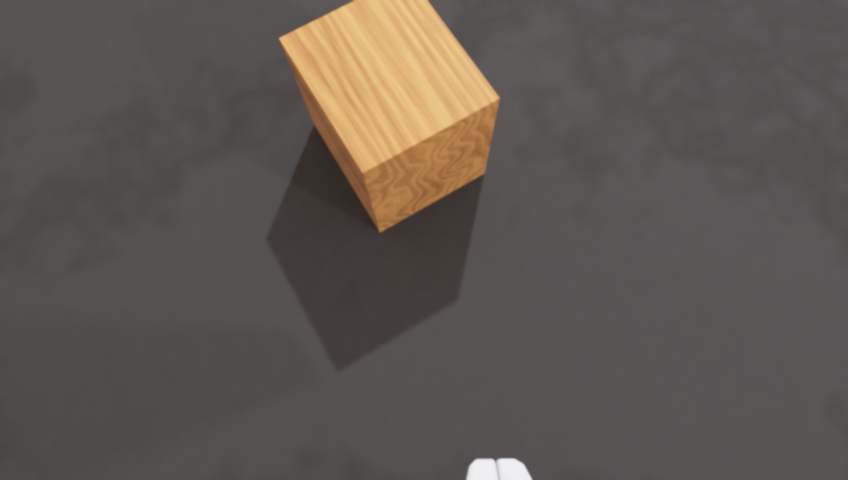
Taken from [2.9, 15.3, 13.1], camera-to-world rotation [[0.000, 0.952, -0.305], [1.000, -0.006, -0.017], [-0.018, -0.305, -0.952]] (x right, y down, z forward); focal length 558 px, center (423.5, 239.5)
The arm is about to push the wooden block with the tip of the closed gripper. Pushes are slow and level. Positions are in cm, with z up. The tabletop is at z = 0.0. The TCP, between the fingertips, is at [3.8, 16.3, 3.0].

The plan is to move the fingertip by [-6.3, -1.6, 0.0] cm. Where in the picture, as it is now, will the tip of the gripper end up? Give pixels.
[401, 140]

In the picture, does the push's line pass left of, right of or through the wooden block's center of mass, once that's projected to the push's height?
Through it

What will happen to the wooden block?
It slides along with almost no turn.

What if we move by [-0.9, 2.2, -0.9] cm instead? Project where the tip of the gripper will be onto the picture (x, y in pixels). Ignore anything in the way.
[602, 415]

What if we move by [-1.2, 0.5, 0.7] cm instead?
[526, 397]

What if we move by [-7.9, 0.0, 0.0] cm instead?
[480, 70]

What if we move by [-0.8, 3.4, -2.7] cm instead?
[637, 424]

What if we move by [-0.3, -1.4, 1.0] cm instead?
[411, 462]

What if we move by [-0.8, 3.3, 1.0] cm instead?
[714, 423]

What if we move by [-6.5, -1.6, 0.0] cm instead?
[404, 129]
